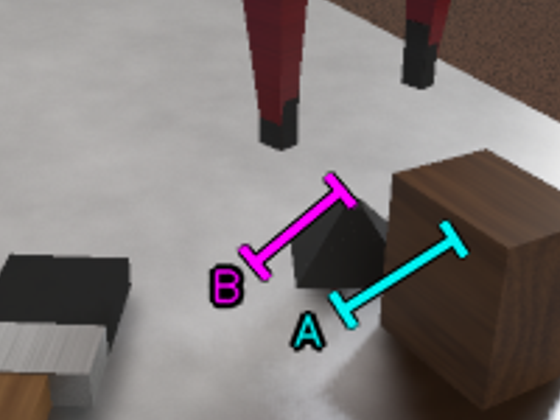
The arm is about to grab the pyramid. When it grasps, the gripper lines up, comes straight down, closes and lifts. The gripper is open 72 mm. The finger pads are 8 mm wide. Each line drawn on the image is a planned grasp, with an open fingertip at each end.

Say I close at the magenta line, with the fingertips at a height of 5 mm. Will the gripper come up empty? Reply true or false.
true
